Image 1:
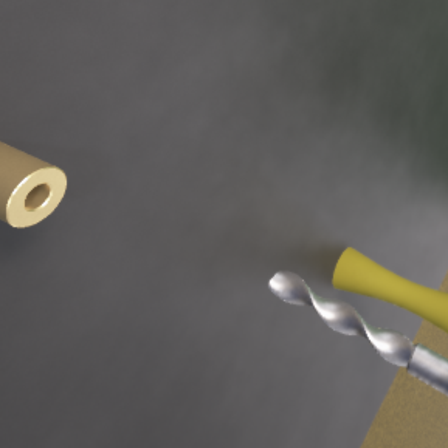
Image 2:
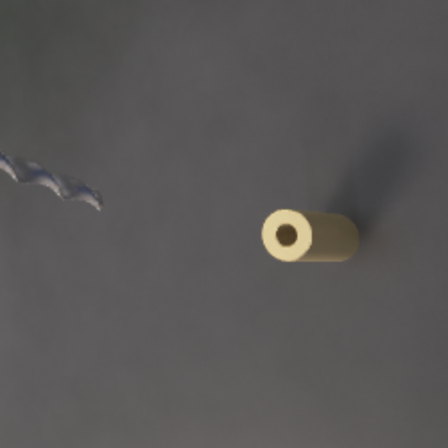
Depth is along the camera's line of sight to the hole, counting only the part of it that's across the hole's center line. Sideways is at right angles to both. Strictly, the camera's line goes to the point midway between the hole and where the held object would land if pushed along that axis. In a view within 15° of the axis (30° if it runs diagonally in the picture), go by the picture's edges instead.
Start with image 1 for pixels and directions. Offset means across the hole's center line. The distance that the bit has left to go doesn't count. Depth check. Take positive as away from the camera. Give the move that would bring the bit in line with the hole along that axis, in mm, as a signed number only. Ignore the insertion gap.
-5
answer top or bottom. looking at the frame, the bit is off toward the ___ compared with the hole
top
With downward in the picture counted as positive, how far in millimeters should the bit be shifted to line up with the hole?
+6 mm
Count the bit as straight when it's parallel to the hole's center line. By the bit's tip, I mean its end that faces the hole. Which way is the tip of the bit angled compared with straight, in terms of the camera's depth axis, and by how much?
Toward the camera, 11°
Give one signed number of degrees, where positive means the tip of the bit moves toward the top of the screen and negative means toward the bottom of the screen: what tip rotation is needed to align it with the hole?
-4
